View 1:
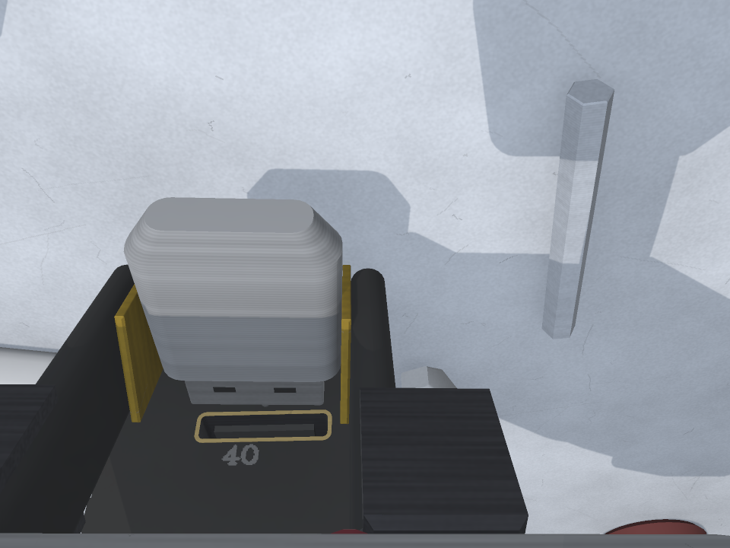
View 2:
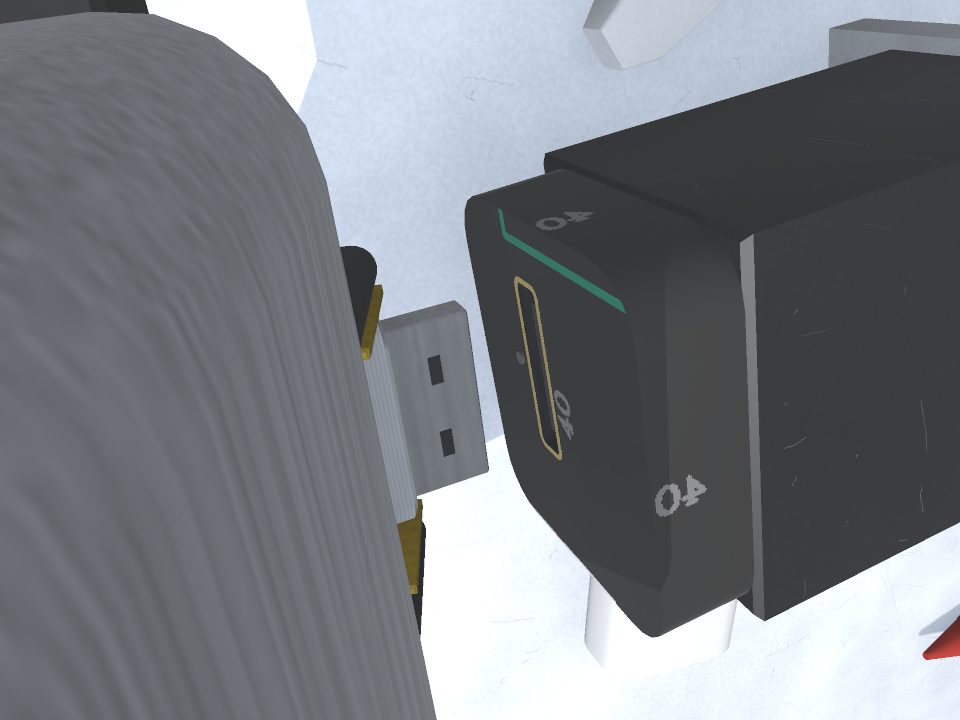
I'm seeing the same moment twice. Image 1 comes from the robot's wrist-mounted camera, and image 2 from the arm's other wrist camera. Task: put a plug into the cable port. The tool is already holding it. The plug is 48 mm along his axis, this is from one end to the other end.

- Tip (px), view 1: [258, 394]
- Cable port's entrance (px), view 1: [263, 426]
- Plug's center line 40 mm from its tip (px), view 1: [235, 252]
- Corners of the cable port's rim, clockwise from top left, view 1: [201, 416], [328, 413], [327, 436], [197, 439]
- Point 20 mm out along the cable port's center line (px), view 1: [248, 372]
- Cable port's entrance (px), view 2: [538, 371]
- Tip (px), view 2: [473, 388]
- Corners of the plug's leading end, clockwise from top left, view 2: [454, 298], [467, 309], [490, 473], [478, 458]
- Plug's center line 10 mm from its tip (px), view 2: [404, 409]
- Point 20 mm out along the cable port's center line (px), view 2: [405, 421]
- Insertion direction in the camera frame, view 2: [0.90, -0.33, 0.28]
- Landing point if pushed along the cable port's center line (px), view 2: [533, 366]
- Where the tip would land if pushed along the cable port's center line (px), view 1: [265, 418]
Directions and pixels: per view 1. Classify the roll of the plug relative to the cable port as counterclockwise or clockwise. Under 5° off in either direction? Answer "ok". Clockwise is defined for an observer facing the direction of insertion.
ok
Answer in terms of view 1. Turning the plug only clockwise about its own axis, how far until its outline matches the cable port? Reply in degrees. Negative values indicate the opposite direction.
0
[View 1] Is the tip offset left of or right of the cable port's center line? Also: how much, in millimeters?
Right, 1 mm
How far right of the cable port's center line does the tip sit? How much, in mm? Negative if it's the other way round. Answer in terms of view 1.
1
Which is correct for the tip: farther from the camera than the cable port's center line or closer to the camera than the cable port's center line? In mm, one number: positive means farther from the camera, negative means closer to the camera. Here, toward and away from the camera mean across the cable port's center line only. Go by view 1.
2
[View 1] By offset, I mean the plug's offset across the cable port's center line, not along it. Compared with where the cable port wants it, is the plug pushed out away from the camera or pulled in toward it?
Pushed out
